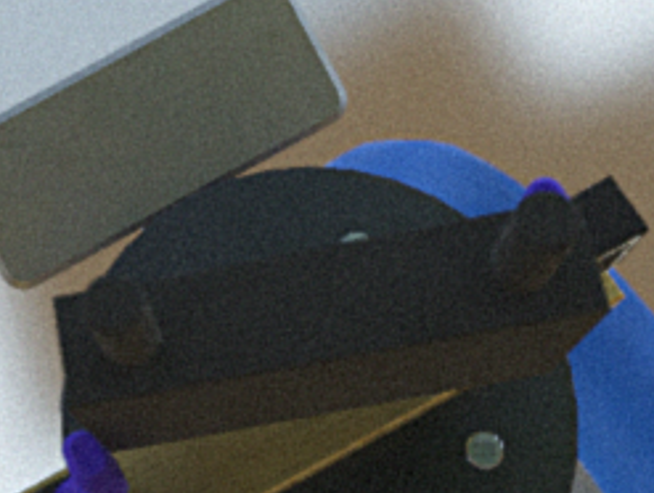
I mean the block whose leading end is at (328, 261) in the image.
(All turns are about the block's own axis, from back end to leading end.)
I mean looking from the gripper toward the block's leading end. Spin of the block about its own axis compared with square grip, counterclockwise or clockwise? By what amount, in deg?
18 degrees counterclockwise
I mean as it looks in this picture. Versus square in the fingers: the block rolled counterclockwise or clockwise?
Clockwise
